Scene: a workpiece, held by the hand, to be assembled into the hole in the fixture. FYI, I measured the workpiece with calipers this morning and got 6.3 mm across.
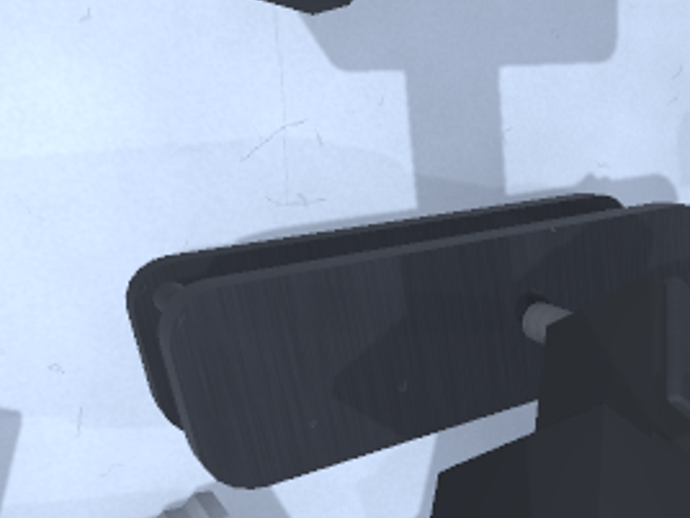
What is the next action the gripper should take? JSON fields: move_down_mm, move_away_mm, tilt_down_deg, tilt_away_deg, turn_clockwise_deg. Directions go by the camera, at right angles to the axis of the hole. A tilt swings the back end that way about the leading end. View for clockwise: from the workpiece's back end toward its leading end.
{"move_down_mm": -1.5, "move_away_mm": 0.8, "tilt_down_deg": -1, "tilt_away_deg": -2, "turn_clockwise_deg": 0}
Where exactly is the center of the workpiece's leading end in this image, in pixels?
(538, 321)
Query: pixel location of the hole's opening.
(532, 310)
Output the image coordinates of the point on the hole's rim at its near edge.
(516, 304)
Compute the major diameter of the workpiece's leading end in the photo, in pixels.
38
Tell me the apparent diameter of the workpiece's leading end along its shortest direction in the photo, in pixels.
31
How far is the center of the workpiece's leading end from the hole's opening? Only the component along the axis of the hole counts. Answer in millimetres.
4.0 mm
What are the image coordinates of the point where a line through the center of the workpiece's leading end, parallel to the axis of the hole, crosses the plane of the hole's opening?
(526, 317)
